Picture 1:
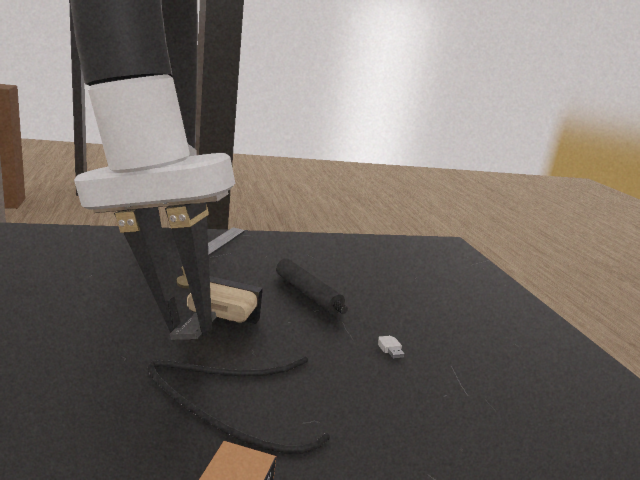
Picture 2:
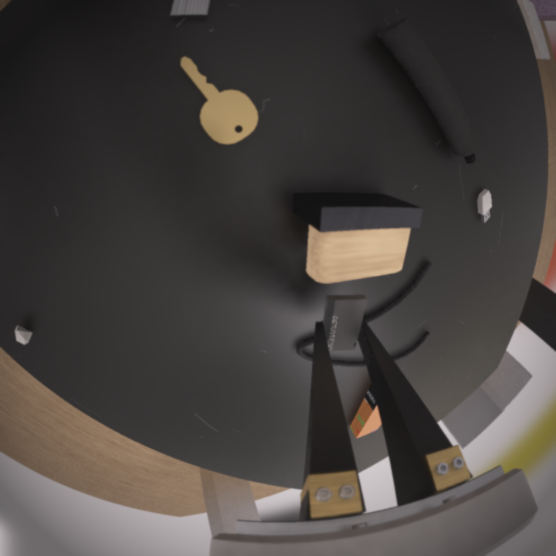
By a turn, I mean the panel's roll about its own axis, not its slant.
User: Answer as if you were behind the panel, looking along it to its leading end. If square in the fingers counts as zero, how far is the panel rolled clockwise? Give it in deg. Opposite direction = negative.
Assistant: 0
